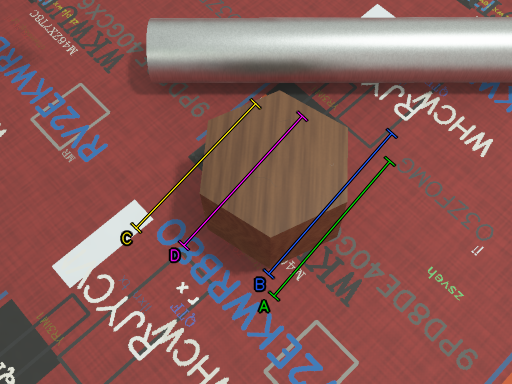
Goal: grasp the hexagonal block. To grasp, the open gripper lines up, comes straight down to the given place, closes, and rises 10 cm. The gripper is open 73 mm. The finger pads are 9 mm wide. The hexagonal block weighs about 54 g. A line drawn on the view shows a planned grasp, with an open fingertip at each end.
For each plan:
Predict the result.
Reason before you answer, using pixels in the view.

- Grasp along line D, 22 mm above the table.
Open fingertips: (183, 245) and (302, 116)
Way in: clear.
The fingers overlap it by 14 mm from their tips.
Width at the pads: 55 mm
Once gripped, the pads press on it head-on.
Weight: about 54 g
Center of mass: (274, 180), 9 mm horizontally from the middle of where it's gripped
The pads can hold that.
Answer: It's held firmly, and lifts cleanly.
